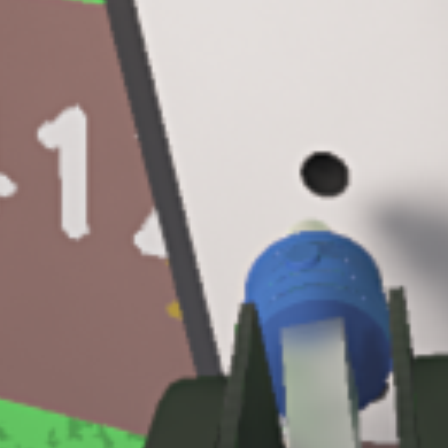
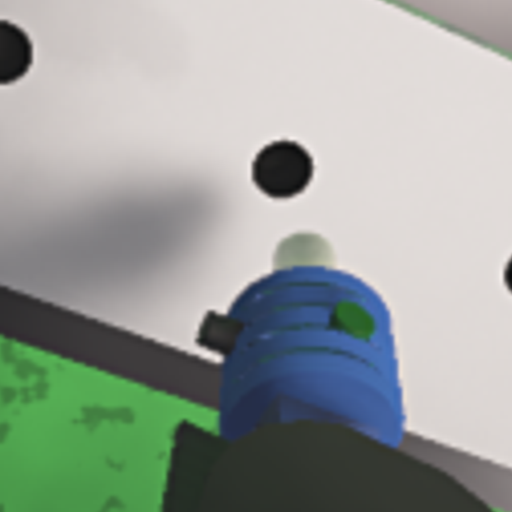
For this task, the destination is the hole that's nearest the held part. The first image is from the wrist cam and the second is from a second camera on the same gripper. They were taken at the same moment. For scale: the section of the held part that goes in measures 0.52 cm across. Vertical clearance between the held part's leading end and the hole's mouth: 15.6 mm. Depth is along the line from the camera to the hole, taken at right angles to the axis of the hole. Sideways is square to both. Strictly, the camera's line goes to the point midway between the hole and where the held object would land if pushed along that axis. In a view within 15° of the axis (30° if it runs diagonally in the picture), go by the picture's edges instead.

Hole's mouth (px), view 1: [324, 174]
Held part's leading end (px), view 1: [309, 241]
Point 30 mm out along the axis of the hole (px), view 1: [244, 332]
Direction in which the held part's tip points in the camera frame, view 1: [-0.05, -0.27, 0.96]
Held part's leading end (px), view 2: [304, 256]
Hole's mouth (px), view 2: [282, 169]
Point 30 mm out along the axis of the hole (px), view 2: [351, 310]
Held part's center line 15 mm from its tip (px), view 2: [310, 389]
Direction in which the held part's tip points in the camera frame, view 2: [0.00, -0.48, 0.88]
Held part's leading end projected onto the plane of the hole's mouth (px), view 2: [275, 191]
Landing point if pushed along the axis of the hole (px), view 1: [342, 171]
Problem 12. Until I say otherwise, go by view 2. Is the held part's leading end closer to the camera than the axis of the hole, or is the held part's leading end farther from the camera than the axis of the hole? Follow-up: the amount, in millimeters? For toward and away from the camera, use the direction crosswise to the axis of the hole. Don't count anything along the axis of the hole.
Farther, 1.7 mm
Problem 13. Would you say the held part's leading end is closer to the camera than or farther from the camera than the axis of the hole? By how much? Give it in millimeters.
Farther, 1.7 mm
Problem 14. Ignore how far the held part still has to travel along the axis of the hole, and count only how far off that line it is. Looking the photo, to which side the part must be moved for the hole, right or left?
Right
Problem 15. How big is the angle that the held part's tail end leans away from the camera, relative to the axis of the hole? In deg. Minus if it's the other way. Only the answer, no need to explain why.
+10
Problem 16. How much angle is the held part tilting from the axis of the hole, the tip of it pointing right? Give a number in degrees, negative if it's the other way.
+13
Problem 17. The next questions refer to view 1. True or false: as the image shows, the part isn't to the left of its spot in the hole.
True
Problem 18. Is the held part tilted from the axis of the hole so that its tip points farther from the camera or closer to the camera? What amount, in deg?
Farther, 8 degrees
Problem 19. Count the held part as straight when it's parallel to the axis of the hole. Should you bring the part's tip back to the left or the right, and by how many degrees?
The right, 14°
